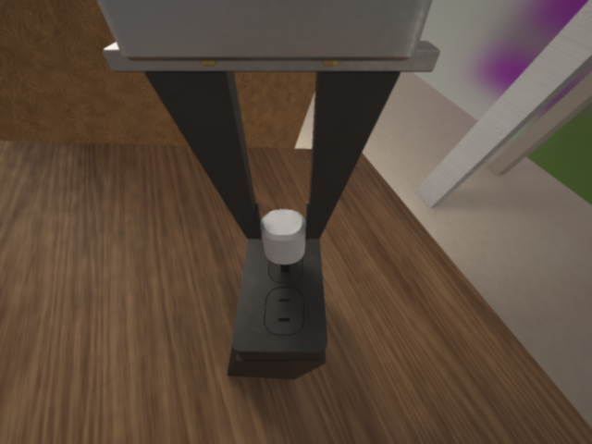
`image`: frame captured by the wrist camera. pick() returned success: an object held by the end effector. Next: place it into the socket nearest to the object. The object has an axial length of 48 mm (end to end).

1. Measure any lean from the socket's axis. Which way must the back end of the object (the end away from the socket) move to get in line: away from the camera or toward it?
Away from the camera
